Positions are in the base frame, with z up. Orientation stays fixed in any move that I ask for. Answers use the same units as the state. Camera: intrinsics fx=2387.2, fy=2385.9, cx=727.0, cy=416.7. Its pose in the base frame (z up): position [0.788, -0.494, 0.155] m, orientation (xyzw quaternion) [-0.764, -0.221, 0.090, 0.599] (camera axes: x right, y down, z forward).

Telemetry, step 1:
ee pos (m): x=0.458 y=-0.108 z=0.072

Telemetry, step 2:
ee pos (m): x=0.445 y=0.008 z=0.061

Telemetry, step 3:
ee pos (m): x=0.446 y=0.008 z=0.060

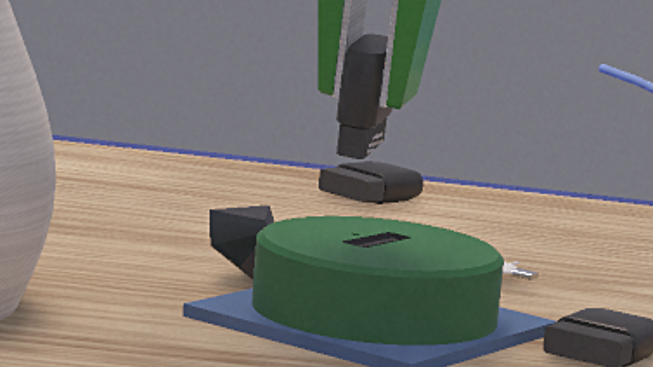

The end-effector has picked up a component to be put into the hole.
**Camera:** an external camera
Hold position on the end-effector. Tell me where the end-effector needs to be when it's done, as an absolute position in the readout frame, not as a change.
x=0.446 y=0.008 z=0.060

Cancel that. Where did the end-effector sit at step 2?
x=0.445 y=0.008 z=0.061
